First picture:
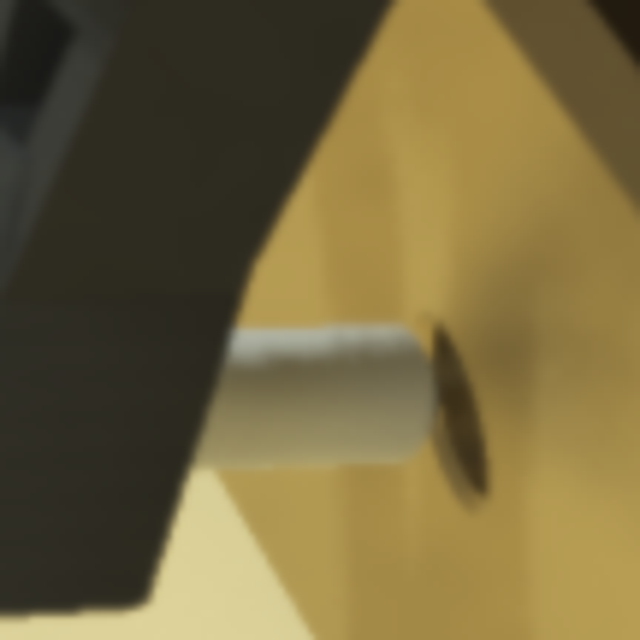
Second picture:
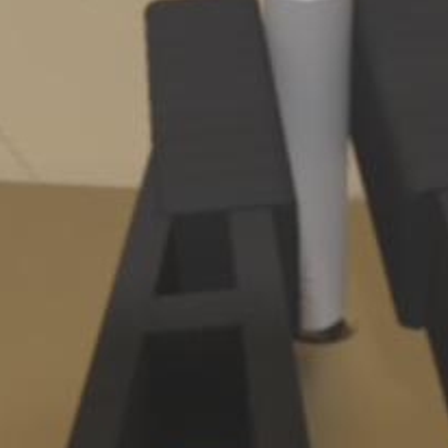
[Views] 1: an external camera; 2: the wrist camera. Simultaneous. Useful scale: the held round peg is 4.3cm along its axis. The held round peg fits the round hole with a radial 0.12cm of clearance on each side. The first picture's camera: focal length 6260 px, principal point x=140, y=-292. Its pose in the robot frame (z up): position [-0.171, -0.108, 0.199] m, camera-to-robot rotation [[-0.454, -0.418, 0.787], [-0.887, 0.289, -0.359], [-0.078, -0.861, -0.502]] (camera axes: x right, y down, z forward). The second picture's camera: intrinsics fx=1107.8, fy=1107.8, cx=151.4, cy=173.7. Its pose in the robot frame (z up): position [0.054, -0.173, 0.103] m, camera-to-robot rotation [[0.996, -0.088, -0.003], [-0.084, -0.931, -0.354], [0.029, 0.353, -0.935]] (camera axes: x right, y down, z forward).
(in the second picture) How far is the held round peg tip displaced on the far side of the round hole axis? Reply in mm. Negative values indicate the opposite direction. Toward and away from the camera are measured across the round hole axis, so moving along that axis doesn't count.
-2.2

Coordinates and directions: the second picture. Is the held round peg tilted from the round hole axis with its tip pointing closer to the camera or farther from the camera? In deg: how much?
Farther, 23°

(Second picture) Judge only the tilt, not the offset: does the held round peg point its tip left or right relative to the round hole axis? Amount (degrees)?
Right, 5°
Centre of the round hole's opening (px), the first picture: x=450, y=412
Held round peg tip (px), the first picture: x=408, y=393
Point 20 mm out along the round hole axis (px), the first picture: x=97, y=506
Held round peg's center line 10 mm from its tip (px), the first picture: x=253, y=399
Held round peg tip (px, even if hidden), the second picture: x=310, y=308
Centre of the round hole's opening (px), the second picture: x=306, y=318
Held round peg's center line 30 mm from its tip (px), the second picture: x=308, y=87
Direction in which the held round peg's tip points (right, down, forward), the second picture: [0.10, 0.74, 0.67]
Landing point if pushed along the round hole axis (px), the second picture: x=307, y=328
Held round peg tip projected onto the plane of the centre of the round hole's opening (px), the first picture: x=449, y=382
